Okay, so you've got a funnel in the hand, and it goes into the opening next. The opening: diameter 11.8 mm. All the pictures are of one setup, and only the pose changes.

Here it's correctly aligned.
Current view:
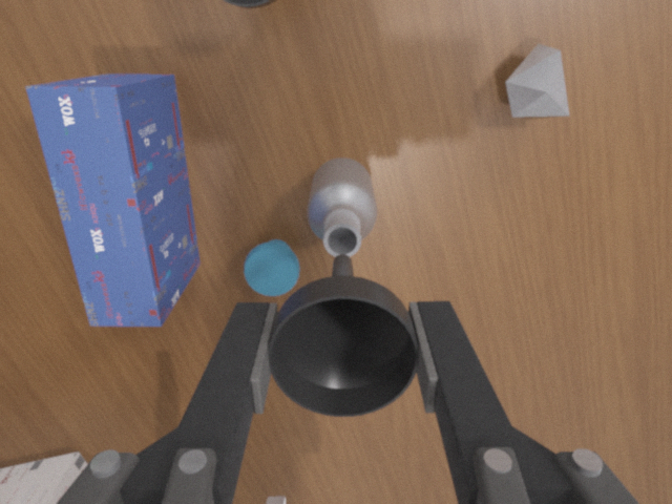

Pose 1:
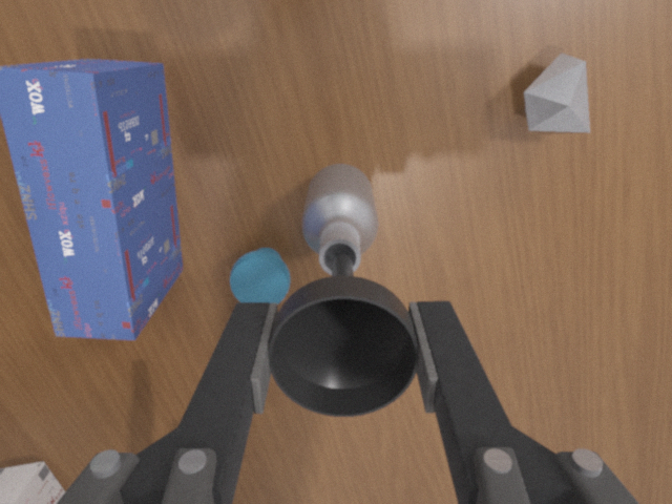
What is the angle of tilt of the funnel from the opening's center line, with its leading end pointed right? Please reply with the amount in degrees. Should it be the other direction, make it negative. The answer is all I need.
0.0
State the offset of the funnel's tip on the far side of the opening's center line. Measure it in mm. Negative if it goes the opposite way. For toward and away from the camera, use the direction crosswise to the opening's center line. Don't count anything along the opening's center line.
1.5
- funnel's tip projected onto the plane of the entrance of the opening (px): [342, 261]
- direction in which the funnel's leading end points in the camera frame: [0.01, -0.43, 0.90]

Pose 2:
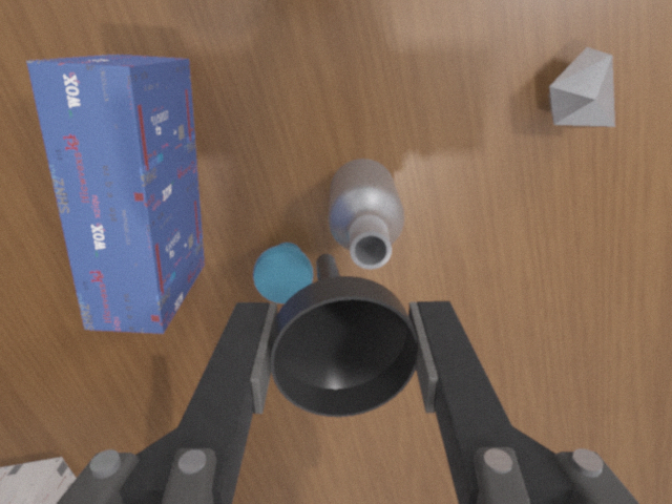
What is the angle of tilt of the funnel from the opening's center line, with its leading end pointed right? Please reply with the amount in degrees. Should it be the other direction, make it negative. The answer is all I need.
-7.0
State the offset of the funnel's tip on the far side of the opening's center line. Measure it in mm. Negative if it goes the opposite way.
2.4
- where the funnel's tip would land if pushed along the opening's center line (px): [325, 258]
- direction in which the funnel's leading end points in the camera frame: [-0.11, -0.43, 0.90]
